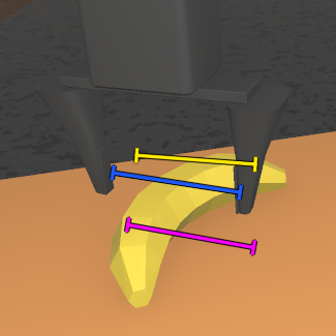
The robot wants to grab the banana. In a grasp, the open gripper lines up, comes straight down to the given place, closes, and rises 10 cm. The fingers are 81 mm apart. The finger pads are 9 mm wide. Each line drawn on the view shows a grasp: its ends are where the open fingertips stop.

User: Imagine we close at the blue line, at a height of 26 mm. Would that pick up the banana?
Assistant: No
